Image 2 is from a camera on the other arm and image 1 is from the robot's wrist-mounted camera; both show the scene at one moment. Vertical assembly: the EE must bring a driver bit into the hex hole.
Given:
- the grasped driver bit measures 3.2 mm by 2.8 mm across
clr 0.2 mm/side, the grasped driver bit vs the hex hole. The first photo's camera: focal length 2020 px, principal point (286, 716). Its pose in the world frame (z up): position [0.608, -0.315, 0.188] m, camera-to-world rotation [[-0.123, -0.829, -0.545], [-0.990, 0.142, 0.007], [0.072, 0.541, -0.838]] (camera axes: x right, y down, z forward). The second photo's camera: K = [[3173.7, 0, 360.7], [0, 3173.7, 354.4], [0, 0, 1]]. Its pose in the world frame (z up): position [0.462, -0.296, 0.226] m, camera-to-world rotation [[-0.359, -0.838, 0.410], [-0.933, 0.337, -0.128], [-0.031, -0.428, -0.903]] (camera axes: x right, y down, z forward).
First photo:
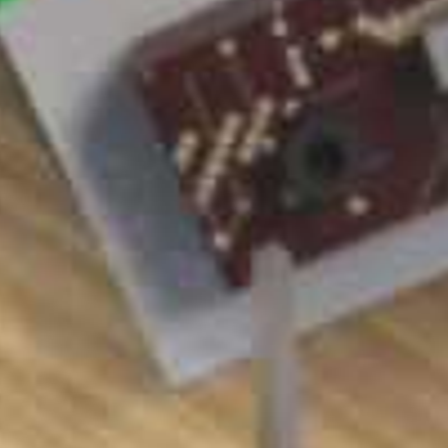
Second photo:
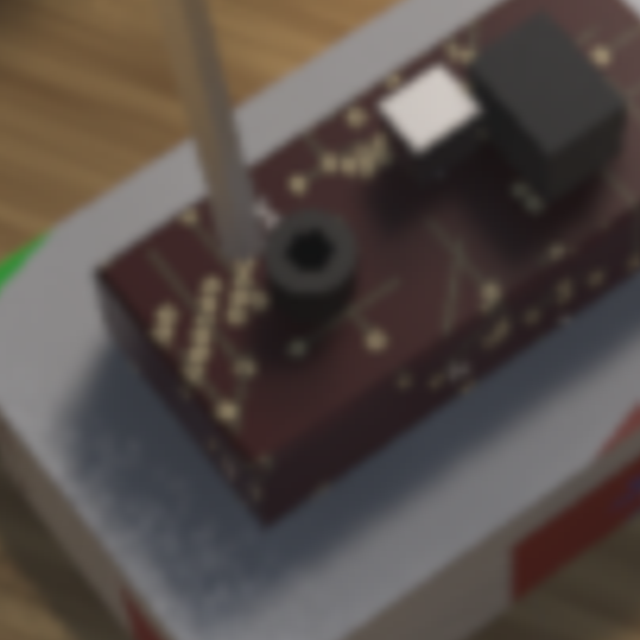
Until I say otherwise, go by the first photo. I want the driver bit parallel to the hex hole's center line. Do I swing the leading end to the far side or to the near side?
far side
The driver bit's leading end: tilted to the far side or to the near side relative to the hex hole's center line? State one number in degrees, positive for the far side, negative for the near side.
-3
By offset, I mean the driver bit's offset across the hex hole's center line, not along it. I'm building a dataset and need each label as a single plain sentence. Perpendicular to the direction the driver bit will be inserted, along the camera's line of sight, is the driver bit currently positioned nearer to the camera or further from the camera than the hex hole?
It is positioned further from the camera.
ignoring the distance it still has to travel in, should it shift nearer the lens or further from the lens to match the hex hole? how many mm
nearer the lens, 3 mm
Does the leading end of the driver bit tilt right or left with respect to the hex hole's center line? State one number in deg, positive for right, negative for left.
4
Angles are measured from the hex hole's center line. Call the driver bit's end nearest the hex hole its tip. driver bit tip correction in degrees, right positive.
-4
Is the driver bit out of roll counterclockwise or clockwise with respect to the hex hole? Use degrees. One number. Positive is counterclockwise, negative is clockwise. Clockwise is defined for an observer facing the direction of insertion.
-22
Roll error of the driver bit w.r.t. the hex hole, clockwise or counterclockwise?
clockwise
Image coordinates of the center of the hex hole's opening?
(324, 158)
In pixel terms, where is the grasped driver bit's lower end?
(271, 261)
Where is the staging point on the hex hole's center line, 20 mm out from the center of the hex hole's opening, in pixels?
(349, 247)
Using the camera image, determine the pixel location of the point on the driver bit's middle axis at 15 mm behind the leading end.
(274, 354)
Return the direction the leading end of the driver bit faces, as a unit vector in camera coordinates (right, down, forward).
[-0.02, -0.60, 0.80]
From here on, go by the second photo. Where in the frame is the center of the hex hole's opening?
(310, 251)
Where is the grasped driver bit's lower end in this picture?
(242, 242)
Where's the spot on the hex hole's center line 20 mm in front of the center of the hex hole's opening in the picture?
(295, 104)
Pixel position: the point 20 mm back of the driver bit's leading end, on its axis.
(208, 110)
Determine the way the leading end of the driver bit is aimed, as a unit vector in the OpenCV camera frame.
[0.07, 0.35, 0.93]
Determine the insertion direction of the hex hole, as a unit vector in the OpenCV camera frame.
[0.03, 0.43, 0.90]
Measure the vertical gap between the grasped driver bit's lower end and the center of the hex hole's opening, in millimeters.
11 mm
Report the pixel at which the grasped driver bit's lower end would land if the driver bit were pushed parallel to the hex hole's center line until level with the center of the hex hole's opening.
(253, 319)
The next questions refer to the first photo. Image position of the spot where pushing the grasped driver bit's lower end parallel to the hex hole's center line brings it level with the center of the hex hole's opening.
(261, 210)
